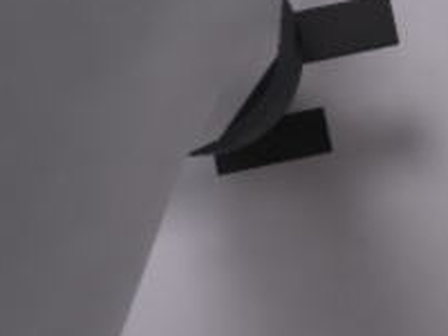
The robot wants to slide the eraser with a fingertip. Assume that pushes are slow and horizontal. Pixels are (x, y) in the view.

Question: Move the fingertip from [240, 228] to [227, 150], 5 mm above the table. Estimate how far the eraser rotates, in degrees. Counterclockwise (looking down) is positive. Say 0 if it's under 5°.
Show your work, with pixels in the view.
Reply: In the view, it goes mostly up.
The center of mass is at [272, 141].
The push's line passes left of the center of mass.
Pushing up, left of the center of mass, turns it clockwise.
Answer: -34
